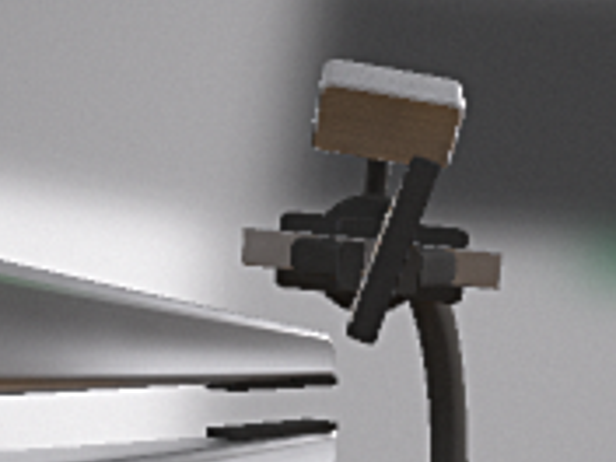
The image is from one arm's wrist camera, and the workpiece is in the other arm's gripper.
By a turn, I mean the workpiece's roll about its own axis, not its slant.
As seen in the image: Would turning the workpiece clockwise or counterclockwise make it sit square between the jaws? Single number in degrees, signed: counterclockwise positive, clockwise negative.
15
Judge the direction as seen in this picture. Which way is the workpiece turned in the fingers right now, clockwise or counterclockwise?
clockwise
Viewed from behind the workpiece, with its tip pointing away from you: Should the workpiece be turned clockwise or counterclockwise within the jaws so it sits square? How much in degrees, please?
clockwise, 15°
